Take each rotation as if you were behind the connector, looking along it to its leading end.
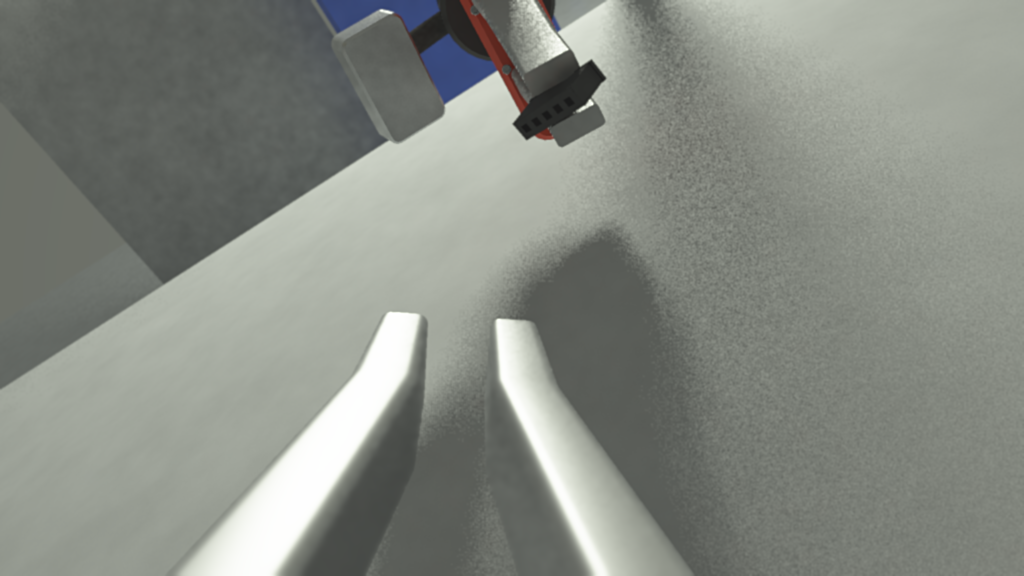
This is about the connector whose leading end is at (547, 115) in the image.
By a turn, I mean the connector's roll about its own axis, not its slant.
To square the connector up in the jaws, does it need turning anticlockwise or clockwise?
Anticlockwise
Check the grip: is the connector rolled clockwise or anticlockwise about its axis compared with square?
Clockwise
